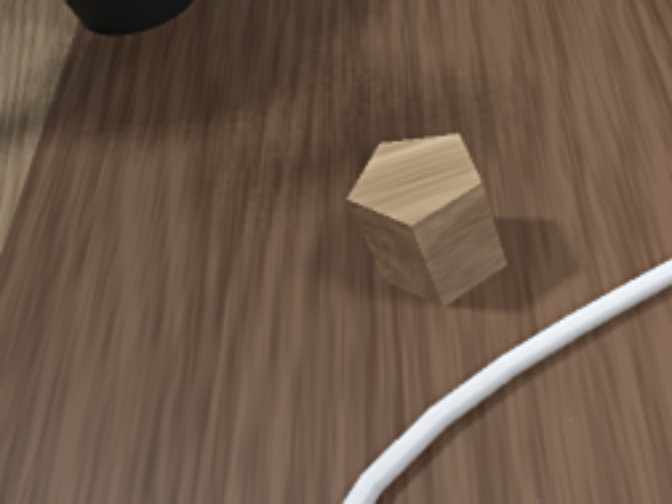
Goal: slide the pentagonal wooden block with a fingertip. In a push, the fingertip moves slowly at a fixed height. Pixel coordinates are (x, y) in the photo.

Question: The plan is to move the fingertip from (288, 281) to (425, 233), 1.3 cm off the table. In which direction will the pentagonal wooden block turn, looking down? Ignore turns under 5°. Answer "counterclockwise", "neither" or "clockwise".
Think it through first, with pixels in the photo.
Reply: In the photo, it goes mostly right.
The center of mass is at (432, 218). Projected to the push's height, it's at (436, 229).
The push's line passes through the center of mass.
Pushing right, through the center of mass, slides it with almost no turn.
Answer: neither
